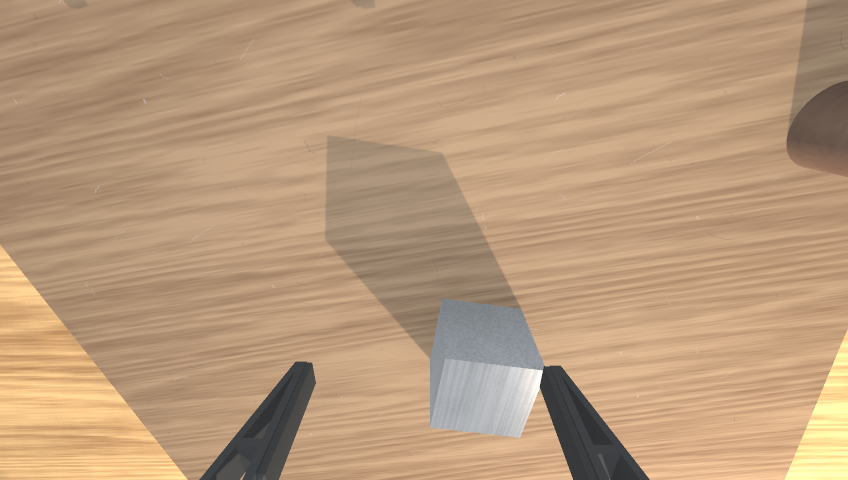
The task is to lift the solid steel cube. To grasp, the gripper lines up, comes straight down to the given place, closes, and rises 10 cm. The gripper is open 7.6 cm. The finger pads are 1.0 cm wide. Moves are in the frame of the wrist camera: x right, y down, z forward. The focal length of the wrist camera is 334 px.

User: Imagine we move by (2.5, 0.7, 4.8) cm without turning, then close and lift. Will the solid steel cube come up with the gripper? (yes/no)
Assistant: yes

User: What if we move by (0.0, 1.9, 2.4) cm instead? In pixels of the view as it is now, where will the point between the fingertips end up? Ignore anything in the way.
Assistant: (426, 396)

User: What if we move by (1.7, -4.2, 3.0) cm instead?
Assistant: (465, 247)

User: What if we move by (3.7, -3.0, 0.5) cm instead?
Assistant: (531, 283)

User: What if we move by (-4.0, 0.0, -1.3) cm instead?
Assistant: (291, 391)

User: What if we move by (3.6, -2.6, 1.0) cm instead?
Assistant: (524, 292)

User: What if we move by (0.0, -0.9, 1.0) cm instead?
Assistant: (427, 339)

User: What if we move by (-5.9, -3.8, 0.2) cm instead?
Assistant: (254, 260)
